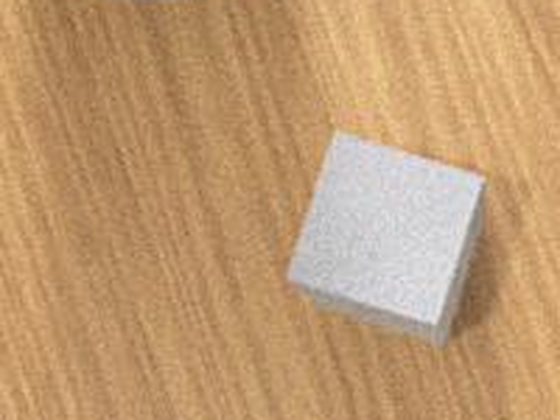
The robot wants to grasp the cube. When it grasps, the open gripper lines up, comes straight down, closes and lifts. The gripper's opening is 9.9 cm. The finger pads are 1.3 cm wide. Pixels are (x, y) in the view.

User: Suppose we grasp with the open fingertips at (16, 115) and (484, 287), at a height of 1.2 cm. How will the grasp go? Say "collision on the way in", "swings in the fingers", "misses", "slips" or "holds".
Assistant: holds
